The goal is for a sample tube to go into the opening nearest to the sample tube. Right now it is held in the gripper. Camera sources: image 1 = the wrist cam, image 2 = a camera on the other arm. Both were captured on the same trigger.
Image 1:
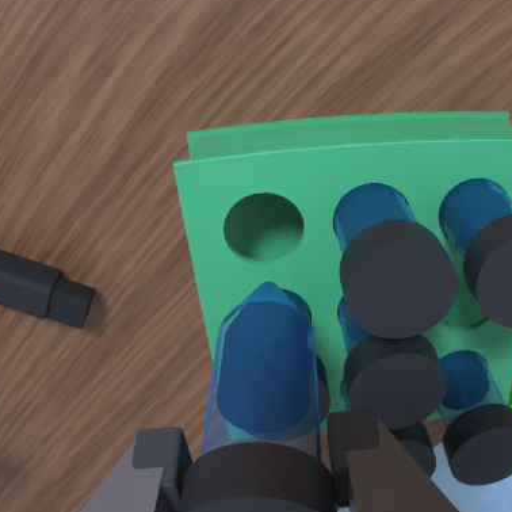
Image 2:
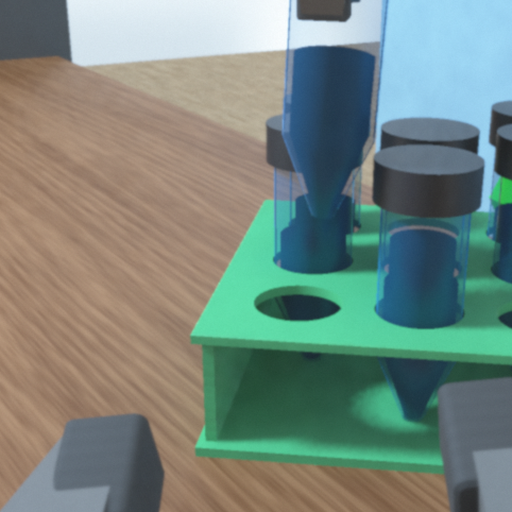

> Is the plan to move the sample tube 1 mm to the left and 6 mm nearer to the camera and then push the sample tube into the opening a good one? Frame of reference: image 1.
No. Tilt the sample tube's rear end 3° to the right and 4° nearer to the camera, pivoting on its tip. Then make that move, and guide it straight in.
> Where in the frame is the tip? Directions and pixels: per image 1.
(268, 290)
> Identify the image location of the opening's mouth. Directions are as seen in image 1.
(264, 230)
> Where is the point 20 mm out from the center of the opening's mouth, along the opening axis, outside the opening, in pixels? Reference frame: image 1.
(264, 261)
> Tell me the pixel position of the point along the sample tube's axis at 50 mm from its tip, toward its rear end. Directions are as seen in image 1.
(261, 434)
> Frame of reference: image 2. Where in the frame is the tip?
(322, 214)
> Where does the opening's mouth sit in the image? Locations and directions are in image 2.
(298, 302)
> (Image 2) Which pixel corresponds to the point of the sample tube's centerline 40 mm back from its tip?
(334, 59)
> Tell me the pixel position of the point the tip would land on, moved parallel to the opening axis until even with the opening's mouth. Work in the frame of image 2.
(321, 303)
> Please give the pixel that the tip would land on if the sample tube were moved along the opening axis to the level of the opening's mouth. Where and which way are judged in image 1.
(267, 247)
